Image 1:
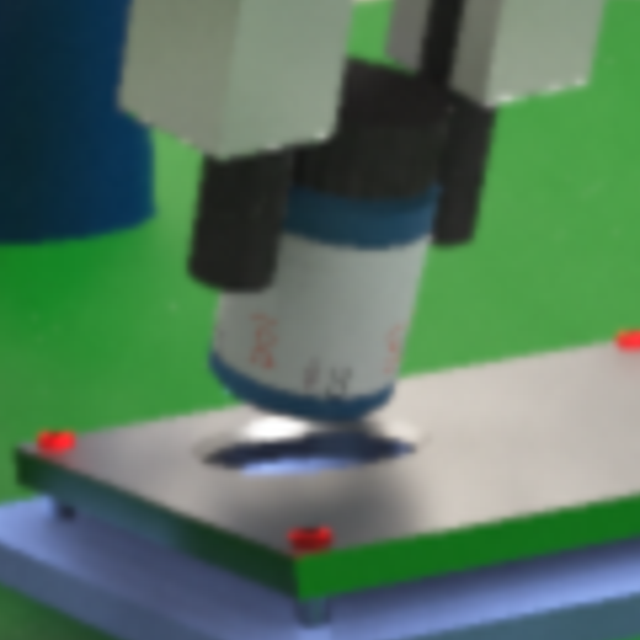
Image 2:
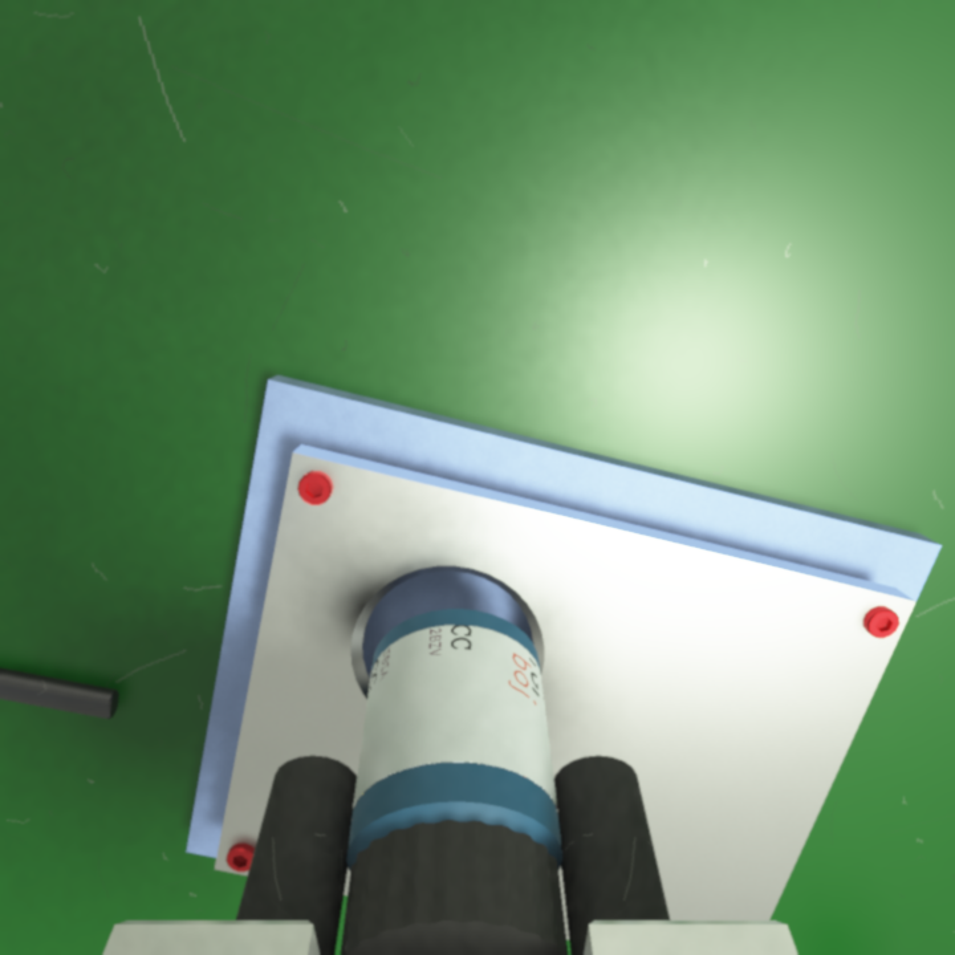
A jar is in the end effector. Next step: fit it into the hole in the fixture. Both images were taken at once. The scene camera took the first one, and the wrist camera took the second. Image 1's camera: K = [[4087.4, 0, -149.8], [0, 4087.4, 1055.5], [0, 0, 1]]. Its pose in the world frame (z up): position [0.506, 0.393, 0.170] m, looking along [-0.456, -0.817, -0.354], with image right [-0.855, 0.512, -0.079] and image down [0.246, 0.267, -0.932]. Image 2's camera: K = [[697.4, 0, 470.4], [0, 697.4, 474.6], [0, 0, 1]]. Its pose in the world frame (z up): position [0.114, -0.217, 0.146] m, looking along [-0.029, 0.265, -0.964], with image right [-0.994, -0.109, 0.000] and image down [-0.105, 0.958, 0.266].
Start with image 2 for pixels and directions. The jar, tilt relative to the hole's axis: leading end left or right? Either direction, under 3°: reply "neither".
neither

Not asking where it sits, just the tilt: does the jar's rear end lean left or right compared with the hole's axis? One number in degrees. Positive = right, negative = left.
+2
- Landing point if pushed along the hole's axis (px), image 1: (300, 439)
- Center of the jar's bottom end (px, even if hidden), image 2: (456, 660)
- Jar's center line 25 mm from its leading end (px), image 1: (328, 245)
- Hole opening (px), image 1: (309, 444)
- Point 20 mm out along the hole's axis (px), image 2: (444, 714)
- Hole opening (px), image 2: (447, 655)

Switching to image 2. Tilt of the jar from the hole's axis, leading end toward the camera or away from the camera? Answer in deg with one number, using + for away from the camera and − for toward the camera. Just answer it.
-19

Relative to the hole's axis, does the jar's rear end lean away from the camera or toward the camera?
Away
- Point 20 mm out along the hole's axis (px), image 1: (304, 323)

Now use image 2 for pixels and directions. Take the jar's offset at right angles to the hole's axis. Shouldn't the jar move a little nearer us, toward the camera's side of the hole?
No
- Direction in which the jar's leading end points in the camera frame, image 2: [-0.01, -0.56, 0.83]
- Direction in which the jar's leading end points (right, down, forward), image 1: [-0.13, 0.81, 0.57]

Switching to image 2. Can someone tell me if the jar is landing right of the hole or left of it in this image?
It's landing right of it.

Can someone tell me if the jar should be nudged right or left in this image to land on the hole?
It should be nudged left.
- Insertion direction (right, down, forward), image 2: [0.00, -0.27, 0.96]
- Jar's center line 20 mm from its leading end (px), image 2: (455, 755)
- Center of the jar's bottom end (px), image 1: (298, 386)
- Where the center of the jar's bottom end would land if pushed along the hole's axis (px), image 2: (457, 637)

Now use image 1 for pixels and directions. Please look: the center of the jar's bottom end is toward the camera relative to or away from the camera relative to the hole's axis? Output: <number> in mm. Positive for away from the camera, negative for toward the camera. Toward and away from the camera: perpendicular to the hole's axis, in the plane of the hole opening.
+4

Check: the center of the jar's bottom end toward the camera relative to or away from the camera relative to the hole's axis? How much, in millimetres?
Away, 4 mm
